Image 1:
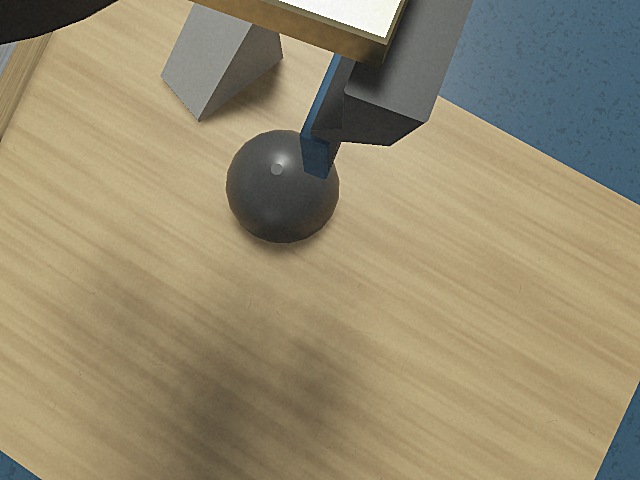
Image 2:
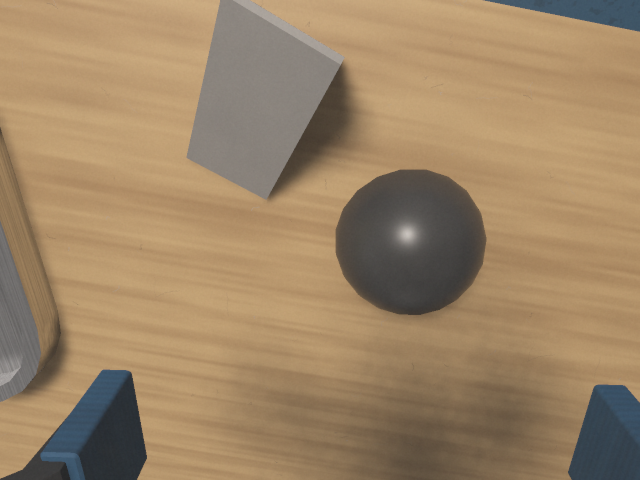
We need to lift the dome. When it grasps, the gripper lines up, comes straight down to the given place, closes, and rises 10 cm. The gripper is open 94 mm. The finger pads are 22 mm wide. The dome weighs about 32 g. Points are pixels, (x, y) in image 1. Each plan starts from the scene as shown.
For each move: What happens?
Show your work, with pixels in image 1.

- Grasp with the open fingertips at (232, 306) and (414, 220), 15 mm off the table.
Way in: clear.
Between the pads: nothing. They close 10 mm to the side of it.
Answer: The fingers miss it, and close on air.

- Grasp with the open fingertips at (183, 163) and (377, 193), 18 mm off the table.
Way in: clear.
The fingers overlap it by 12 mm from their tips.
They meet a corner or a slope.
That's too steep for friction to hold.
Answer: It slips out of the fingers as they lift.
